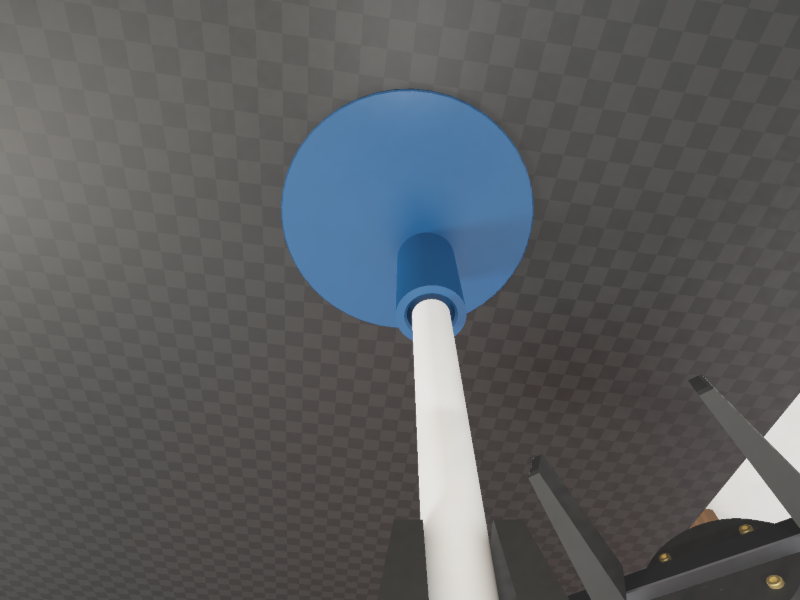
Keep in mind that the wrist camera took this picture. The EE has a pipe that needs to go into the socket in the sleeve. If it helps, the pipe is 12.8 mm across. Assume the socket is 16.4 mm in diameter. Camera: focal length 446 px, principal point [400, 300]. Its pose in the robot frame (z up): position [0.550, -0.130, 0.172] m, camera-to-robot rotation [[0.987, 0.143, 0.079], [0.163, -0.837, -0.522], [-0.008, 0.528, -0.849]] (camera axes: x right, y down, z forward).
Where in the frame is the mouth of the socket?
[431, 316]
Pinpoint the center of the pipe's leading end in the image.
[431, 315]
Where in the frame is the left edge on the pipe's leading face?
[412, 317]
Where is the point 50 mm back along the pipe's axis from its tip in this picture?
[443, 429]
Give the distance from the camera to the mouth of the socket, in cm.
15.2 cm
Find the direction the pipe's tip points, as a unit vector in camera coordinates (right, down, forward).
[0.00, -0.53, 0.85]
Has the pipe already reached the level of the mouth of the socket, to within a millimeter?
yes
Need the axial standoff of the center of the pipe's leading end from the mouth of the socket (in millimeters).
0 mm
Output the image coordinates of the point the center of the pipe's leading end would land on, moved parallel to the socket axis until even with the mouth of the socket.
[431, 314]
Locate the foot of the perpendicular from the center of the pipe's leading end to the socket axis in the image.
[431, 316]
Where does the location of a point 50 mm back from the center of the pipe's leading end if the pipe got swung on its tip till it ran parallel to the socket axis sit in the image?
[441, 429]
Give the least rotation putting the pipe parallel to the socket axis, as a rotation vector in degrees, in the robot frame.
[0, 0, 0]
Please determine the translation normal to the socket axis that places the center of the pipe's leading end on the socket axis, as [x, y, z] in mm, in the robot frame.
[0.1, -0.5, 0.0]
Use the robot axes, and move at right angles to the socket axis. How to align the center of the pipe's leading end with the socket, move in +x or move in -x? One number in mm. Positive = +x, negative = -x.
0
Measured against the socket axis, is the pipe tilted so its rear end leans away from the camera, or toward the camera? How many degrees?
0 degrees
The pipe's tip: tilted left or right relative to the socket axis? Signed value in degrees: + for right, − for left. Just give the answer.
0
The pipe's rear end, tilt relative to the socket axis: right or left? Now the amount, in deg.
0 degrees
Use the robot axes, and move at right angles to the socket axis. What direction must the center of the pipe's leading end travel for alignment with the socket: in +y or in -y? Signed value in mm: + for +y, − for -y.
0
